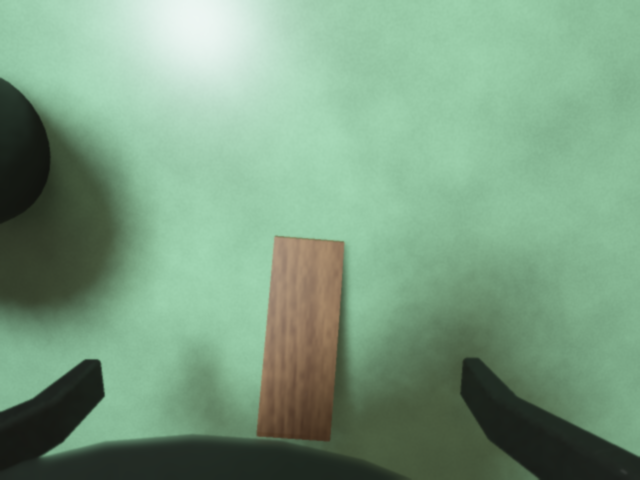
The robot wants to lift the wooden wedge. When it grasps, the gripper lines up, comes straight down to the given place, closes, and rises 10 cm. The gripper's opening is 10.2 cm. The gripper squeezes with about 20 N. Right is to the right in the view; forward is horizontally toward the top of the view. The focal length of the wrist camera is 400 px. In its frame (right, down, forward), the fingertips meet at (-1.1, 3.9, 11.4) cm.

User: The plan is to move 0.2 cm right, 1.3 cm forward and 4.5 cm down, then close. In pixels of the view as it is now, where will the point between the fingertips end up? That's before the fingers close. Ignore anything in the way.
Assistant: (297, 285)

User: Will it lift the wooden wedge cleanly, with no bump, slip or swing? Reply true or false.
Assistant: true
